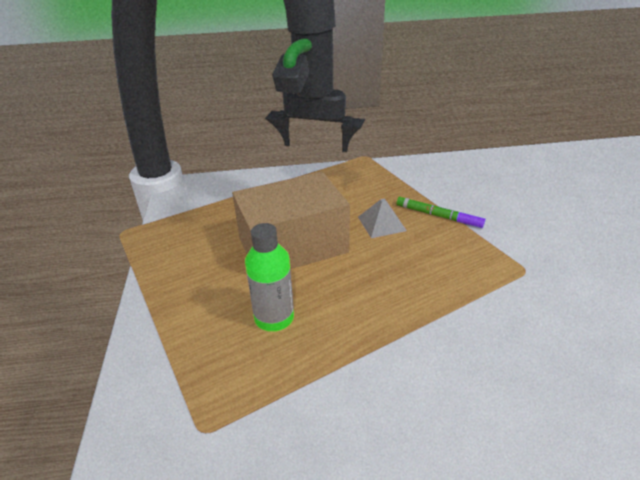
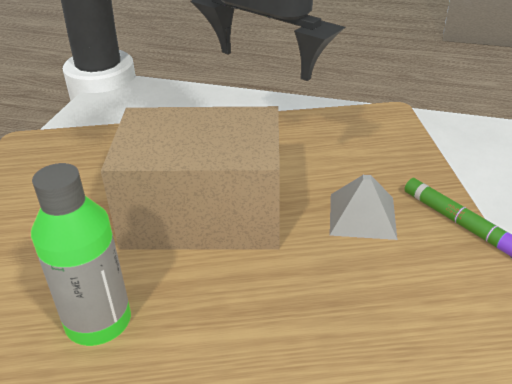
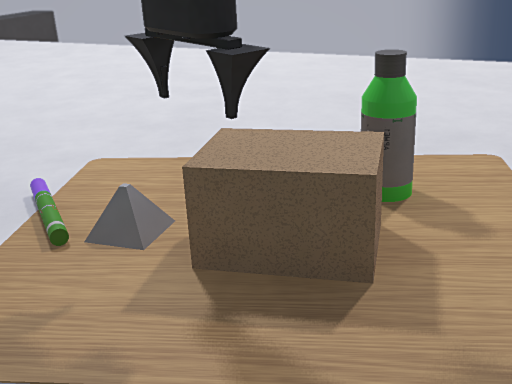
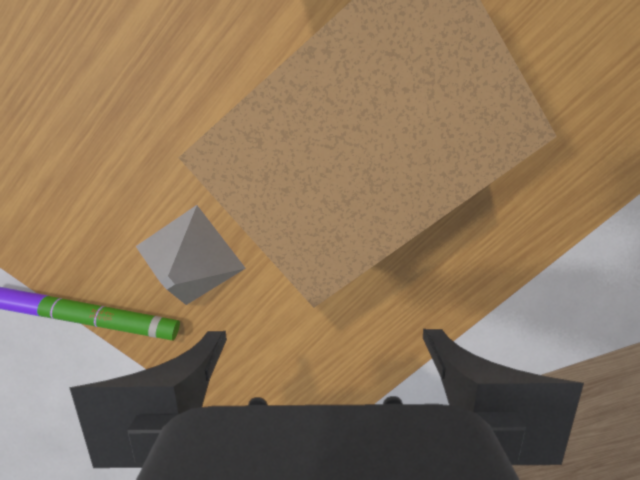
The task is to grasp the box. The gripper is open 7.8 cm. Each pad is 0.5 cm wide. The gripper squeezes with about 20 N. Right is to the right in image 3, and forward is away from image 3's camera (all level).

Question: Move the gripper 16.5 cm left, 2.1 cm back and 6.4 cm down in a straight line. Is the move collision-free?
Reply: Yes
